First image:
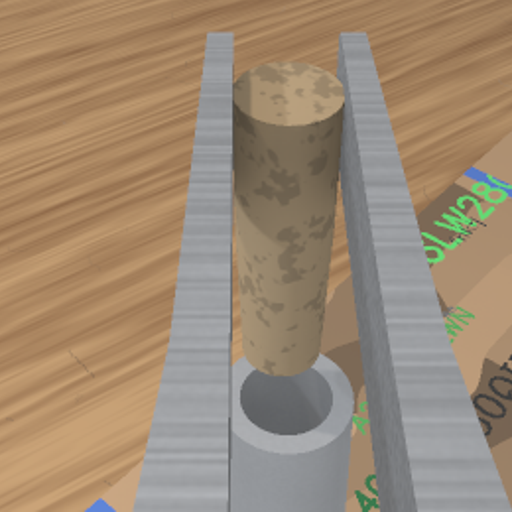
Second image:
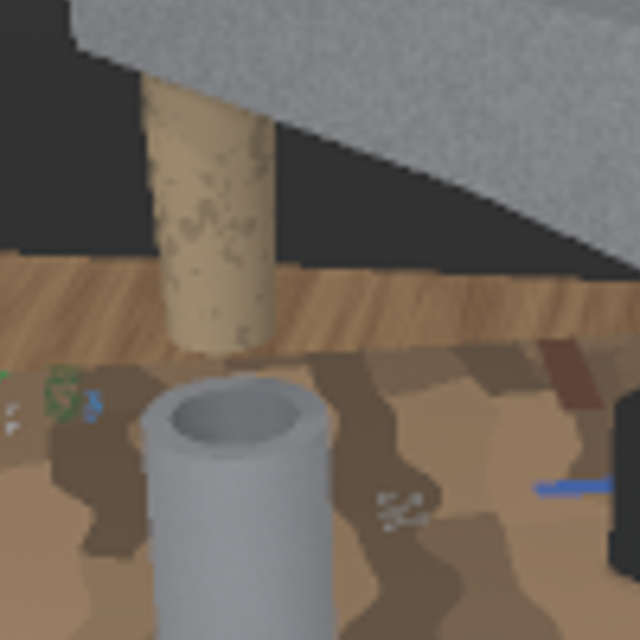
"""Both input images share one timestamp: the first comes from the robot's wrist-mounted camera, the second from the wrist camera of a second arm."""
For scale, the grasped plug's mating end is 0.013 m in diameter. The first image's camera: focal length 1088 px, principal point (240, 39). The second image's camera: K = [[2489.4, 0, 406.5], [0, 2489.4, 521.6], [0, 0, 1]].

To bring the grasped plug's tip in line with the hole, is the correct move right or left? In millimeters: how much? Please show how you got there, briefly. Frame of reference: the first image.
Bottom at (281, 346), hole at (286, 396)
Gap along the axis ≈ 10.2 mm
Pushed straight in, it lands at (279, 394)
Its miss has a component of 6.4 px left
Scale that way ≈ 6.79 px/mm
Offset = 6.4 / 6.79 = 0.9 mm
Answer: Right, 0.9 mm
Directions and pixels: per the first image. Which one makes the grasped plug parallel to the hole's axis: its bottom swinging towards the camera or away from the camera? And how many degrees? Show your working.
If it were straight, the grasped plug would be seen about 43° from end-on
It's seen about 43° from end-on
Its upper end leans 43 - 43 = 0°
Answer: 0 deg
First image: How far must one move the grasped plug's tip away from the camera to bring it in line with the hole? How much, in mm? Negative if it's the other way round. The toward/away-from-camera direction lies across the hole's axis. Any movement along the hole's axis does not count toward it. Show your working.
The first image: bottom at (281, 346), hole at (286, 396)
The second image: bottom at (221, 331), hole at (235, 416)
Let g be the gap along the axis, d the offset away from the first image's camera, and s the offset to the right in the first image
s ≈ -0.9 mm
In the first image it looks 6.8 mm out along the axis: 0.65 g + 0.76 d = 6.8
In the second image it looks 8.9 mm out along the axis: 0.89 g + 0.34 d + 0.29 s = 8.9
Solving: g = 10.2 mm, d = 0.2 mm
Answer: -0.2
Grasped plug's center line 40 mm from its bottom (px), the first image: (287, 117)
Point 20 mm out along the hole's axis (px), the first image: (289, 297)
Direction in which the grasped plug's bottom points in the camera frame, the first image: [0.00, 0.85, 0.52]
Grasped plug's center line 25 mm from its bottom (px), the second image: (209, 103)
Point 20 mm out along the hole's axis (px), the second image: (225, 242)
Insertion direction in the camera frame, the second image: [0.01, 0.87, 0.49]
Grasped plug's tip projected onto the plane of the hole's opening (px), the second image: (226, 418)
